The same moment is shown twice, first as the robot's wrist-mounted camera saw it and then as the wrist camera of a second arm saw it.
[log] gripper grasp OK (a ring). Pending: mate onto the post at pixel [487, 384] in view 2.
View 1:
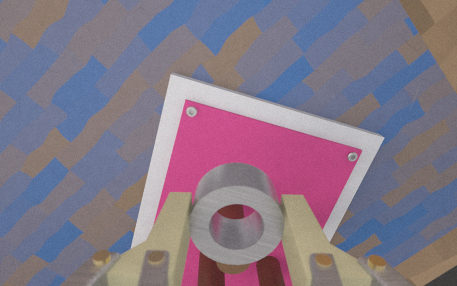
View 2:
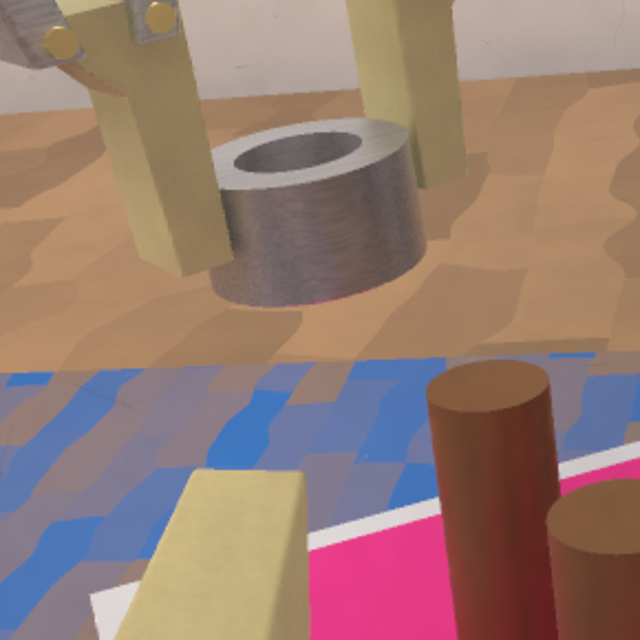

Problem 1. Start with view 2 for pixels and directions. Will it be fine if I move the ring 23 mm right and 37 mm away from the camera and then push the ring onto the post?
Not yet. That move goes the wrong way. Swing the ring's rear end 2° right, pivoting on its leading end. Shift the ring 23 mm right and 37 mm towards the camera. Then slide it straight on.

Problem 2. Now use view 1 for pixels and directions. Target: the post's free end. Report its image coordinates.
(233, 261)

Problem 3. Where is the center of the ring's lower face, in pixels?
(235, 199)

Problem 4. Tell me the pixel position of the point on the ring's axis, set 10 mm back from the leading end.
(236, 212)

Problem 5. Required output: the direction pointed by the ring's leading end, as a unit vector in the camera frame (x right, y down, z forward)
[0.00, -0.37, 0.93]

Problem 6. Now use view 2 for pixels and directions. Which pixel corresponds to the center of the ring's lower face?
(319, 264)

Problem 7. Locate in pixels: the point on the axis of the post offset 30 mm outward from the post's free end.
(464, 189)

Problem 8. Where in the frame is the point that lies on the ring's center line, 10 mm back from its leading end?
(309, 208)

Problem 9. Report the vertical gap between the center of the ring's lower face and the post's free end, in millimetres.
9 mm

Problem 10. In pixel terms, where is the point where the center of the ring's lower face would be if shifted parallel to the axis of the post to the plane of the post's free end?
(327, 316)

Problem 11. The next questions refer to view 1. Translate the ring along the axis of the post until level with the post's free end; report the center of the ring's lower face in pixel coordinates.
(234, 188)
